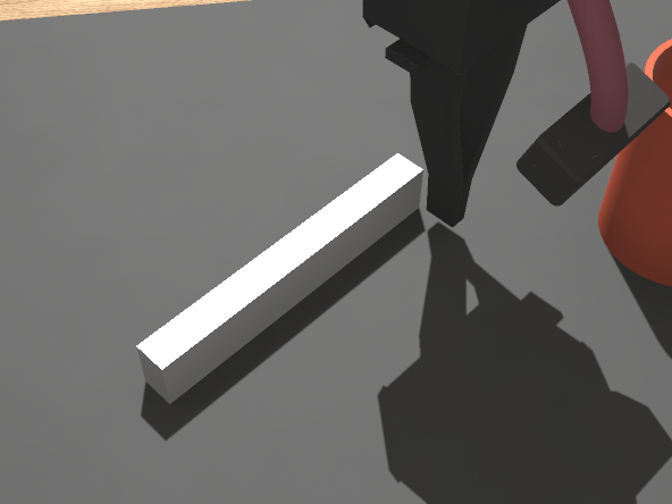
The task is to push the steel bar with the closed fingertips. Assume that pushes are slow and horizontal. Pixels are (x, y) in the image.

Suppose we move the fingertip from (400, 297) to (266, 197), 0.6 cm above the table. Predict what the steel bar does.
It slides, and turns counterclockwise by about 40° (seen from above).
